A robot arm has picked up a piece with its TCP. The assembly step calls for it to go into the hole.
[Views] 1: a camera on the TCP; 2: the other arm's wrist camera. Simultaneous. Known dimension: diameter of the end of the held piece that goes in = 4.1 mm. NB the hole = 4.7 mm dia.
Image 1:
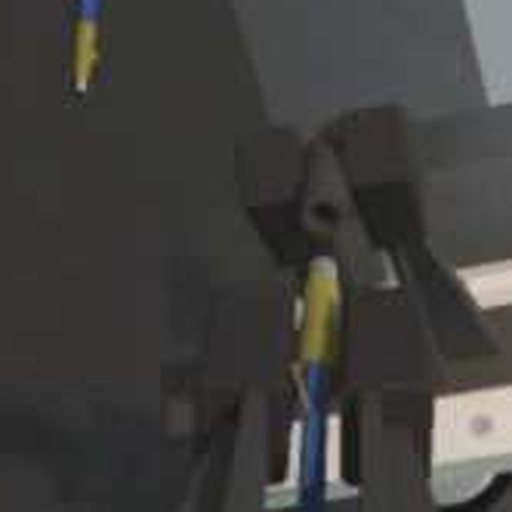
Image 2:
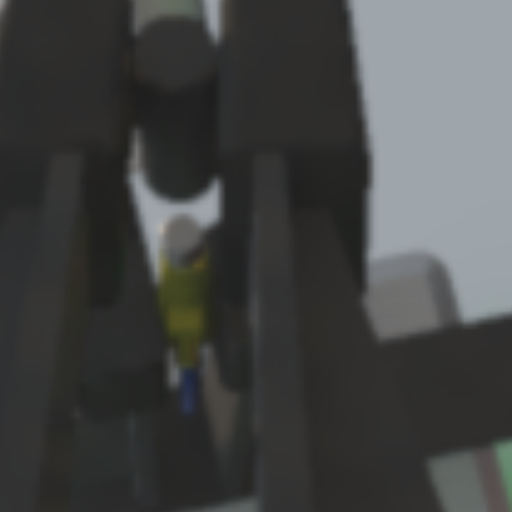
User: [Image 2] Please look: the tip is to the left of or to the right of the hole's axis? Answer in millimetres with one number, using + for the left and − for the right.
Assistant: +0.1
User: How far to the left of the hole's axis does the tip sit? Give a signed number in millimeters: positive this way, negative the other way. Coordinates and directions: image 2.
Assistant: +0.1
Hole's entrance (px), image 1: [324, 216]
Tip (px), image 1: [322, 268]
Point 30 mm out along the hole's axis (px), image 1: [319, 316]
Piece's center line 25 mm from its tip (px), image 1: [317, 364]
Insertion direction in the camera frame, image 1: [0.01, -0.55, 0.83]
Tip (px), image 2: [182, 232]
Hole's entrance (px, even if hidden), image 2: [180, 167]
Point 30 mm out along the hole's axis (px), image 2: [185, 277]
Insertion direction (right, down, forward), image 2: [0.00, -0.42, -0.91]
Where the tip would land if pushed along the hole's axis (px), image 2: [178, 166]
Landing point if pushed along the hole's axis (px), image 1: [324, 215]
